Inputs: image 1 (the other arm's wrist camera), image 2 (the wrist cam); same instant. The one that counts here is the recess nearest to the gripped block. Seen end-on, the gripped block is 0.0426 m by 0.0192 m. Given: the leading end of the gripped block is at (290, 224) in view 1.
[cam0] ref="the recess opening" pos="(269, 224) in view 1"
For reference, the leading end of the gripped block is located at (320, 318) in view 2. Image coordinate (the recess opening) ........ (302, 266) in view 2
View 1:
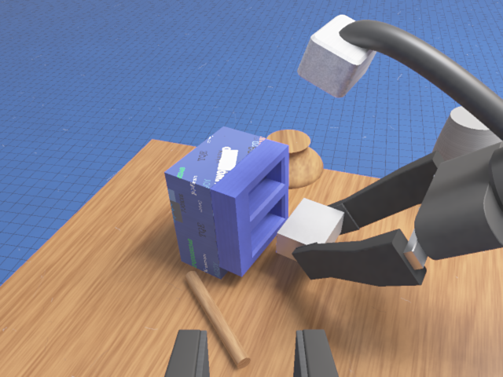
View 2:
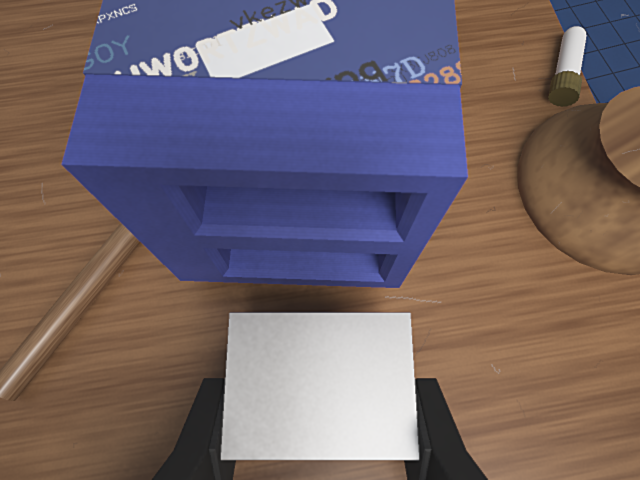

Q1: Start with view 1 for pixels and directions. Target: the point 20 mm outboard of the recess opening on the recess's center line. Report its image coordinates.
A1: (293, 233)
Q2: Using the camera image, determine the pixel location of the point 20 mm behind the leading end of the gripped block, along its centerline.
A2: (315, 234)
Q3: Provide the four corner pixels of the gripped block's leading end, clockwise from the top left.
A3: (303, 197), (301, 217), (275, 252), (276, 232)
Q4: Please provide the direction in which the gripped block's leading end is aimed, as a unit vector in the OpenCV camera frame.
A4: [-0.86, -0.32, 0.39]
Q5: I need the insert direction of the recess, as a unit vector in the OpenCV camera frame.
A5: [-0.85, -0.29, 0.45]
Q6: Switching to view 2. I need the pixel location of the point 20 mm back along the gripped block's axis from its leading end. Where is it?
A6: (320, 400)
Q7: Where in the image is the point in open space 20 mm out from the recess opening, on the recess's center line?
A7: (298, 340)
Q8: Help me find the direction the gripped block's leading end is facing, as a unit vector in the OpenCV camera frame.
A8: [0.00, -0.95, 0.30]
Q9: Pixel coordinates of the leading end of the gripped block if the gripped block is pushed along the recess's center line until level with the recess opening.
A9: (321, 264)
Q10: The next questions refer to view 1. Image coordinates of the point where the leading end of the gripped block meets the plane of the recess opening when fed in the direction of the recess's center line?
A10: (272, 218)
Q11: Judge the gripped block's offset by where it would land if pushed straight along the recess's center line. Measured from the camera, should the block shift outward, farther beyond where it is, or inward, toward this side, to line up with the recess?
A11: Inward
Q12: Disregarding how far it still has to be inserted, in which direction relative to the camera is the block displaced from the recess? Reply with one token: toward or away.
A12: away
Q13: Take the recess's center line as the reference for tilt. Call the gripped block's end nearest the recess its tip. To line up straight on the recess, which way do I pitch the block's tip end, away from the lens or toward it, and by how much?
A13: Away from the lens, 4°
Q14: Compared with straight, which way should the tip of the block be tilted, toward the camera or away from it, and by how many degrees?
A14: Away from the camera, 4°
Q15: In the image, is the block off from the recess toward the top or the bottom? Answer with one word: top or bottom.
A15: top
